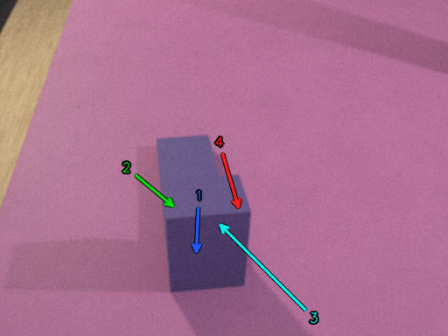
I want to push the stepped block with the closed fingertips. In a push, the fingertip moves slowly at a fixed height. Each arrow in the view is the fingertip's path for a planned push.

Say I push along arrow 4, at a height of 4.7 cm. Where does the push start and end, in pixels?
From [222, 154] to [238, 207]

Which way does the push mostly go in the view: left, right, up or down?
down

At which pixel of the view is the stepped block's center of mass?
[197, 210]

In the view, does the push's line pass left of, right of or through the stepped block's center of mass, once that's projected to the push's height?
Right of it

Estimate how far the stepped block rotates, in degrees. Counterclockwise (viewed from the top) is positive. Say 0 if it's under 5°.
-8
